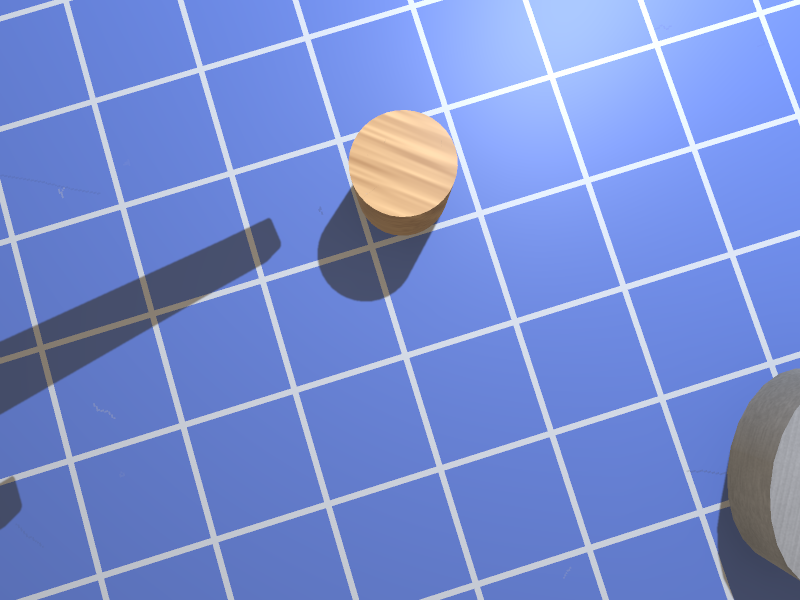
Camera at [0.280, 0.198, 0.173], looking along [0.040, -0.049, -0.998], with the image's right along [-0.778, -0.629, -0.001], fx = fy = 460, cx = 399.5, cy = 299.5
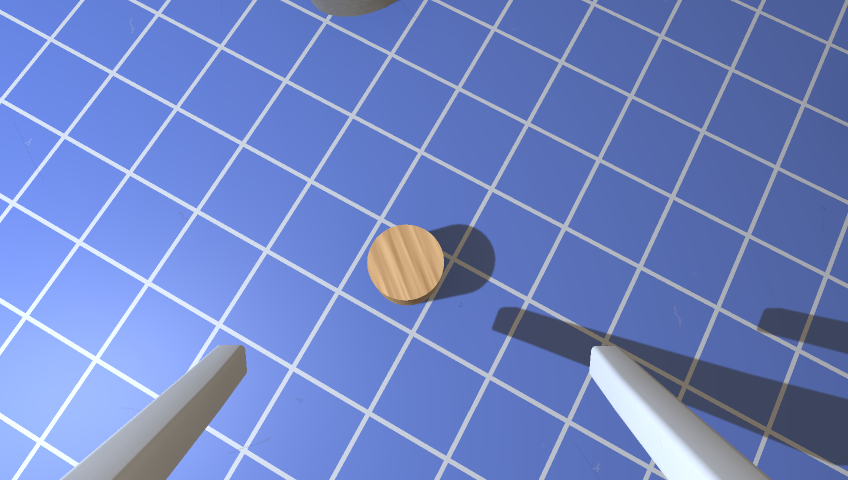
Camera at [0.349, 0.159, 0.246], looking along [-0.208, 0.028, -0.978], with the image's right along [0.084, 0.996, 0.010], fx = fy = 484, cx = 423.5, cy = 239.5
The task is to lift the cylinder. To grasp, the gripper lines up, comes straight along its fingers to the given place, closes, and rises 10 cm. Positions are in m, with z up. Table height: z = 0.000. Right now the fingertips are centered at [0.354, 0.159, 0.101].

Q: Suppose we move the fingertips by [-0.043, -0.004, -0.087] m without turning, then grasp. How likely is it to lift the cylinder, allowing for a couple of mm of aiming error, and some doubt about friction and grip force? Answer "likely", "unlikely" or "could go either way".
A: likely

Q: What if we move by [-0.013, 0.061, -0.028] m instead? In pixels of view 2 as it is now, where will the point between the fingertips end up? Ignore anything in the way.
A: [586, 304]

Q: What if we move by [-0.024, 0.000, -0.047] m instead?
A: [413, 294]

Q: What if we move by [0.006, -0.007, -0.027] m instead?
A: [399, 376]
